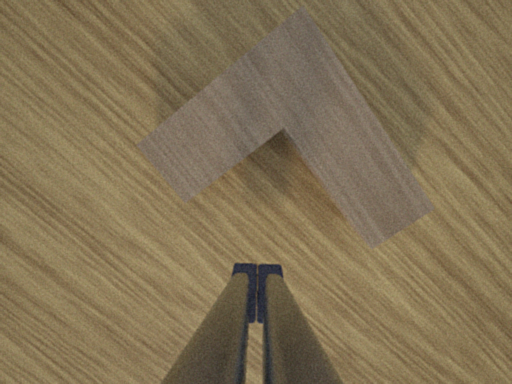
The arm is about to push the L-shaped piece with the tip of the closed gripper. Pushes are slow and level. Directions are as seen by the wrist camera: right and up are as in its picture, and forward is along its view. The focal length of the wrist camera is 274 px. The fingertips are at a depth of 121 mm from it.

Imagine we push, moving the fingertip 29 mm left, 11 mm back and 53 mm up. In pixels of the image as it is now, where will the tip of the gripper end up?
[184, 149]

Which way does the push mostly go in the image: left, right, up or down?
up

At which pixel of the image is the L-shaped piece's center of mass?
[291, 137]

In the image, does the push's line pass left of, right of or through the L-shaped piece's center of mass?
Left of it

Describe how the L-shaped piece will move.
It slides, and turns clockwise by about 25° (seen from above).
